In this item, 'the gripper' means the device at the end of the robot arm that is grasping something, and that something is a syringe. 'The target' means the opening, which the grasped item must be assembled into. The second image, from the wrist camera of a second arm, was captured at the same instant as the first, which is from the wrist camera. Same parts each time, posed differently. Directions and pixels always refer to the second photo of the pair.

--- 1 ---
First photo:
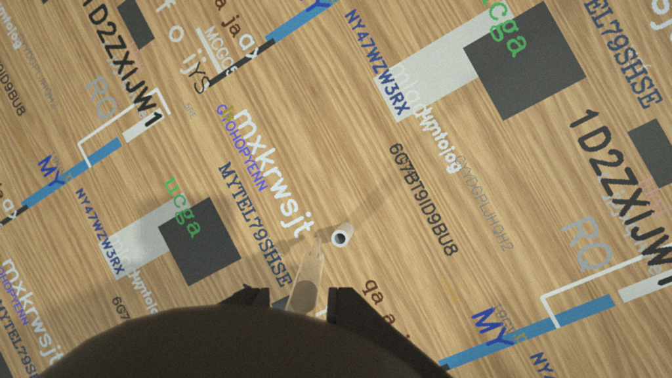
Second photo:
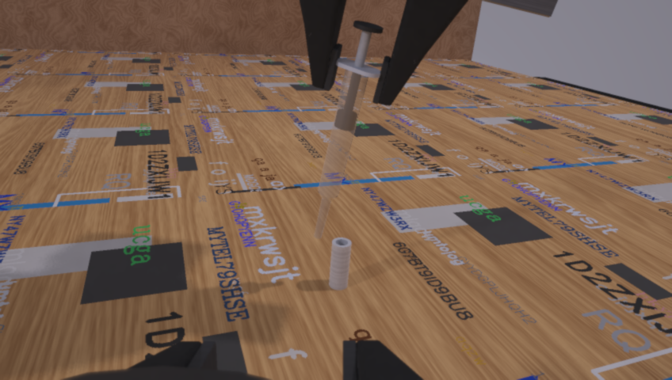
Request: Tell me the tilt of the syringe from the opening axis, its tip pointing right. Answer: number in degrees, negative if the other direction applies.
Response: -8.5
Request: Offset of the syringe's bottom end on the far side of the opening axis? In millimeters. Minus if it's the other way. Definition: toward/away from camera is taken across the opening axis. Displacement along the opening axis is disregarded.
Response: +1
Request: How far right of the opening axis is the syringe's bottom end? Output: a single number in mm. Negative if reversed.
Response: -11
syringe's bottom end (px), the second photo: (317, 236)
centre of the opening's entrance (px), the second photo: (341, 242)
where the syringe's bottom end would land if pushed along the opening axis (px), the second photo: (317, 239)

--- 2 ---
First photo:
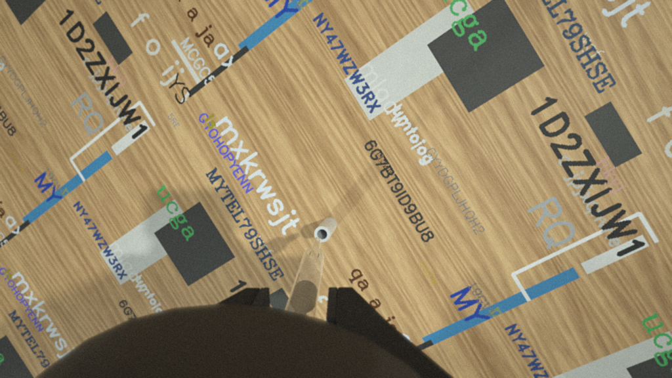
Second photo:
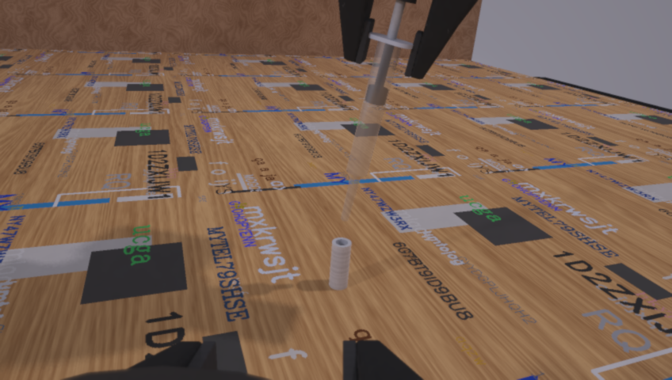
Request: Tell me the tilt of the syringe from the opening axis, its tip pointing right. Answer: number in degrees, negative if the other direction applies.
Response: -8.4
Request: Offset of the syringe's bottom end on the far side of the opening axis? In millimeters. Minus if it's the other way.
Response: 0
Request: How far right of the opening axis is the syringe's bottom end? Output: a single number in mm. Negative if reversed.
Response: 0
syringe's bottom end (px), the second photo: (344, 219)
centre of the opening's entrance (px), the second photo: (341, 242)
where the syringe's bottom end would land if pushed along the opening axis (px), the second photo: (342, 242)

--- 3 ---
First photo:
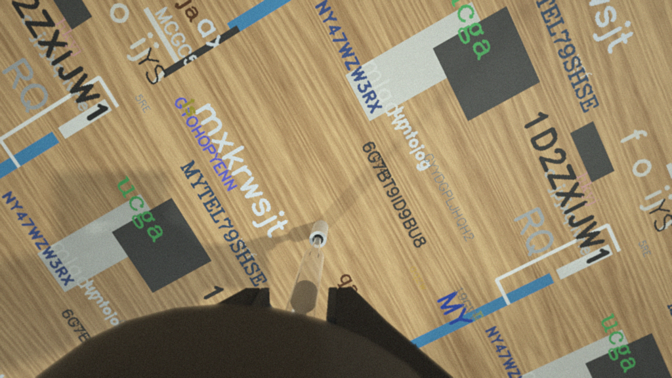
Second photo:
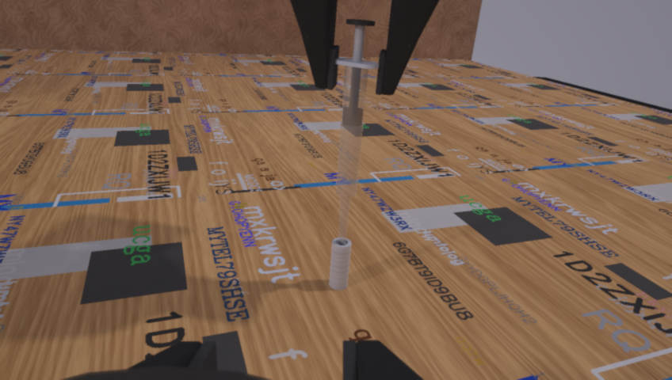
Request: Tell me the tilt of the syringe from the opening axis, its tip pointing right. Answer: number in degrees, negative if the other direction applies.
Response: 0.0
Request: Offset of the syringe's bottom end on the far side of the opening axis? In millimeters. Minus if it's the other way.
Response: 0
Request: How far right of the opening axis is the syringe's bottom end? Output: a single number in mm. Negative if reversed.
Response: 0
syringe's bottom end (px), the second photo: (342, 240)
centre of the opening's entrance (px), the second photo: (341, 242)
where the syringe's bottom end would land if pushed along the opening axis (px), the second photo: (341, 242)

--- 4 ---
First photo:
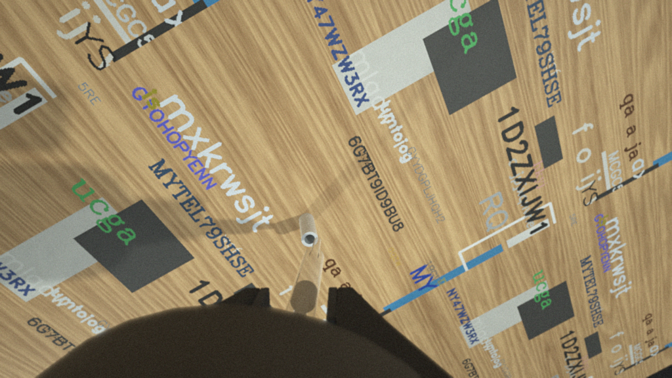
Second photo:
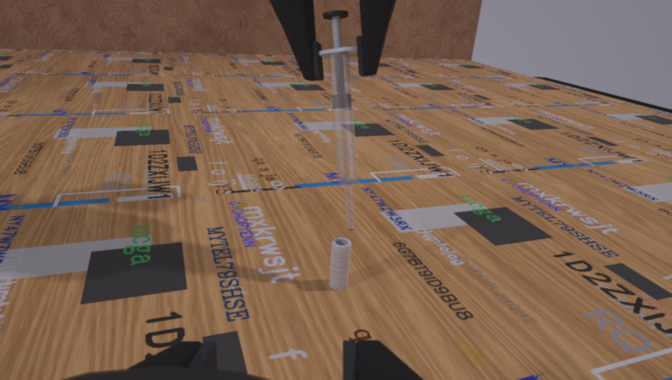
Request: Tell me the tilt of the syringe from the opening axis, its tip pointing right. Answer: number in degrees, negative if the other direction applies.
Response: +9.1
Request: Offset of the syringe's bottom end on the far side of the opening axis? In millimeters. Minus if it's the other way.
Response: +2
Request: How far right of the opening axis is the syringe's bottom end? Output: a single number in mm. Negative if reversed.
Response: +4
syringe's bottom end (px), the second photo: (351, 229)
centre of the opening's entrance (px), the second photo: (341, 242)
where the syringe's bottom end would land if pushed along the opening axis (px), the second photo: (350, 240)

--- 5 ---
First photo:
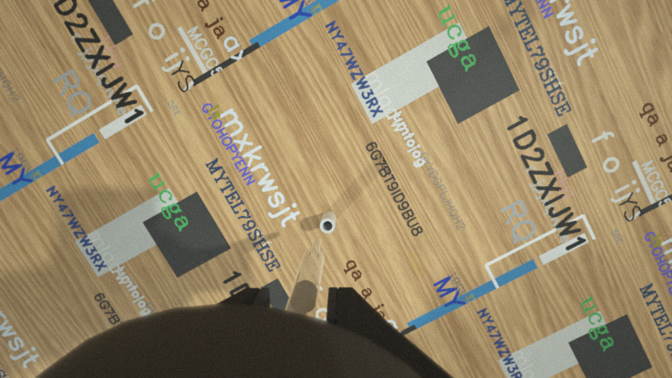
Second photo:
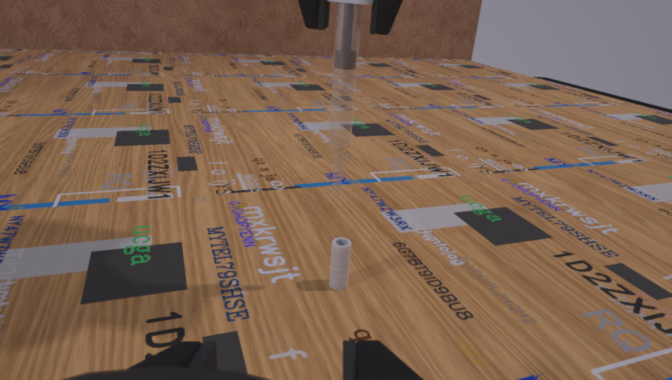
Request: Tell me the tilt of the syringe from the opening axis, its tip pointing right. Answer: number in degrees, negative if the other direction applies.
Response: +0.3
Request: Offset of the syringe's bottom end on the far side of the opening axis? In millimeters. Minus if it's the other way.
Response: -1
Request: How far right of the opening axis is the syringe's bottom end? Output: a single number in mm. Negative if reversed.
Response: -4
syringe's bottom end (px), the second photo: (336, 195)
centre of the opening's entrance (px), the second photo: (341, 242)
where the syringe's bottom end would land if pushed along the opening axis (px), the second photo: (332, 243)
